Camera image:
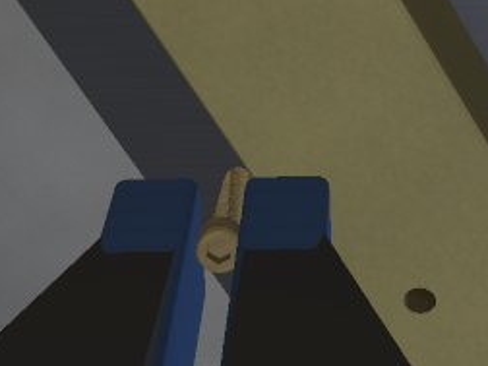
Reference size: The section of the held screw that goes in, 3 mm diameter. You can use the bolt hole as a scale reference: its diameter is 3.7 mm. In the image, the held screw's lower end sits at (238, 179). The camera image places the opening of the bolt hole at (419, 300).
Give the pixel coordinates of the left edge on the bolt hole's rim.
(403, 298)

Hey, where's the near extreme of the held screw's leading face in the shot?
(239, 166)

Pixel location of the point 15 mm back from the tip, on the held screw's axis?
(223, 234)

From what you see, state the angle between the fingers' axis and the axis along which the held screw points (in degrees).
12 deg

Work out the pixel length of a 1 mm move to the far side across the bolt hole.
6.8

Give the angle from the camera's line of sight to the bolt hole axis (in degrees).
43 deg

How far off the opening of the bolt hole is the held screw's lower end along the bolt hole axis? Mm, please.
0.6 mm

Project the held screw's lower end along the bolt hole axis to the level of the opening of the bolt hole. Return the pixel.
(239, 176)

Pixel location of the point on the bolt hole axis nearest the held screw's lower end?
(419, 304)

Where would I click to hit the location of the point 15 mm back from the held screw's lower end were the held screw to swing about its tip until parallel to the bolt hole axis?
(217, 275)

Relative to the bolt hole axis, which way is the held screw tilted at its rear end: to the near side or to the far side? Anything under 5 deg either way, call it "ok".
near side

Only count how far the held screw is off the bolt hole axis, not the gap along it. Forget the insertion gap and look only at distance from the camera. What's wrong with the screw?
Too close to the camera.

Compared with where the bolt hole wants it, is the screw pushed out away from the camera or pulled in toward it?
Pulled in

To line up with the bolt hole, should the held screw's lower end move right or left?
right

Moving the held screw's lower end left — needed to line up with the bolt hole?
no
